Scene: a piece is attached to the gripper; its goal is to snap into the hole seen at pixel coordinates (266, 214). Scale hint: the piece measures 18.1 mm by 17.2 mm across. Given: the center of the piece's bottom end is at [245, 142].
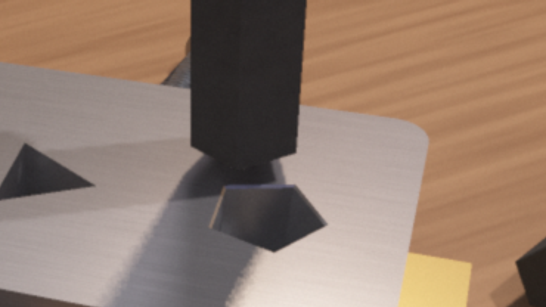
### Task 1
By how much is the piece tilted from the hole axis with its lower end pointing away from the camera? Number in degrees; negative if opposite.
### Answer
-1.4

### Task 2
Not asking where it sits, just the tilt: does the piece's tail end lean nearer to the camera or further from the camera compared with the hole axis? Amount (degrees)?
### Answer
further, 1.4°

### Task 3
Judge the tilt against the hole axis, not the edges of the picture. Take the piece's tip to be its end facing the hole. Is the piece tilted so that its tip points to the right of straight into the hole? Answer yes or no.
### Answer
yes

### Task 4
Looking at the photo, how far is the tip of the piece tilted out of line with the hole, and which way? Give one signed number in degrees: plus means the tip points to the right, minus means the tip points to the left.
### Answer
4.5°

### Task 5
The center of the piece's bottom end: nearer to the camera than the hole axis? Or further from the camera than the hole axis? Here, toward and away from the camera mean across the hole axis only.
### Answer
further

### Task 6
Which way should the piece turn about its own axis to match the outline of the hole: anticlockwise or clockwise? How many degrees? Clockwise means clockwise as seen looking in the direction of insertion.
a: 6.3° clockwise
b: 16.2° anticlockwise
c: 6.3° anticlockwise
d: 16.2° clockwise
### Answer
b

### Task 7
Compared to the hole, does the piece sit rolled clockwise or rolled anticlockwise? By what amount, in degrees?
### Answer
clockwise, 16.2°

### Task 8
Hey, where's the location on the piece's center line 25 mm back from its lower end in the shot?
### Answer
[250, 4]

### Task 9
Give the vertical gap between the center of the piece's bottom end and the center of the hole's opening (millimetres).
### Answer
4 mm

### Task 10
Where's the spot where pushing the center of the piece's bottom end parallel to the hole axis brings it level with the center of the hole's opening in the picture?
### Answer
[242, 162]

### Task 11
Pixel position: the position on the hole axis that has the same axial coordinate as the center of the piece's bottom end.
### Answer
[269, 194]

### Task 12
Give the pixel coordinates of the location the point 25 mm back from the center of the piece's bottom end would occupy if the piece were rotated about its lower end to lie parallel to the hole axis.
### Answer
[262, 6]
